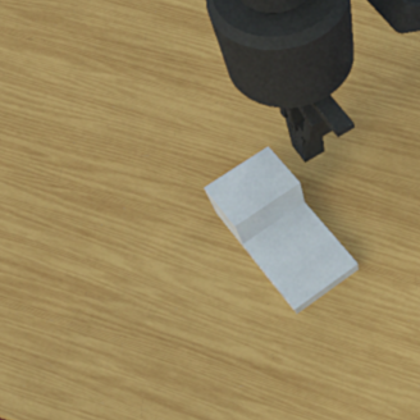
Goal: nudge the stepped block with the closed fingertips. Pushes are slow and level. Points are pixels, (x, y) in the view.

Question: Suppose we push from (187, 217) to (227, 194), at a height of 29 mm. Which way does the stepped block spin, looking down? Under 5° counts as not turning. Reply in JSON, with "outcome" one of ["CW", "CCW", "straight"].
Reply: {"outcome": "CW"}
